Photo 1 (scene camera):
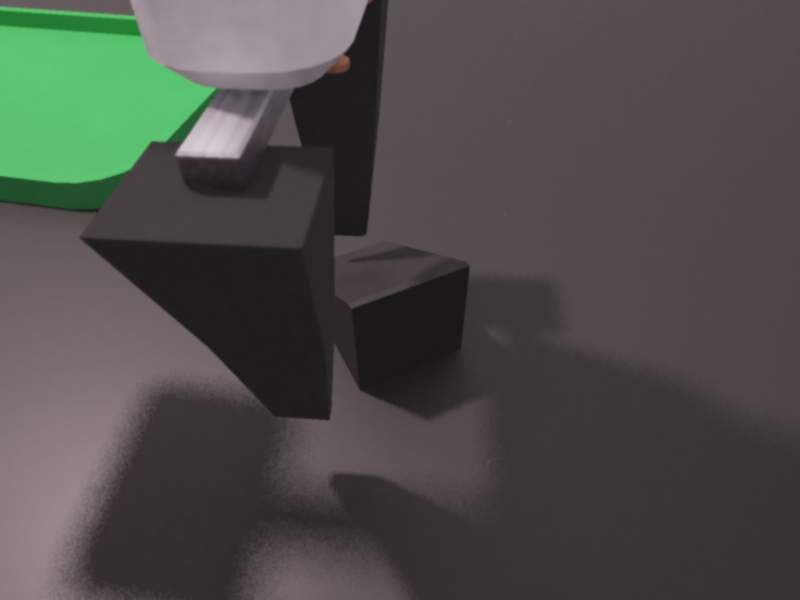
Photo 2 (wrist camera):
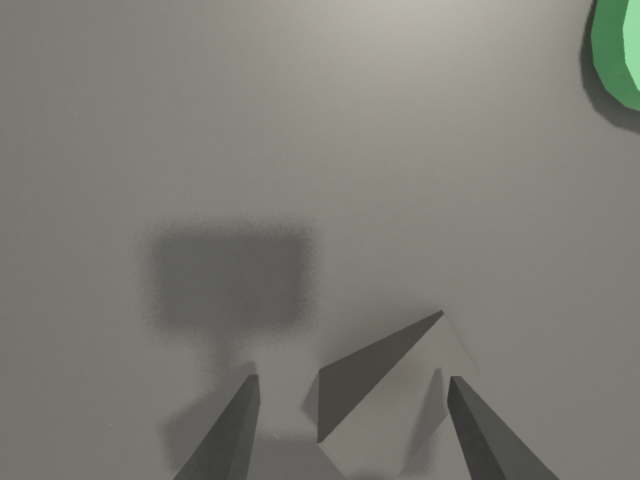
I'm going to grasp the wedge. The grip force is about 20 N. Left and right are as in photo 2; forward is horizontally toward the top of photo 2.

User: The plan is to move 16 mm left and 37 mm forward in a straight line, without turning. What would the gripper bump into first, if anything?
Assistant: Nothing
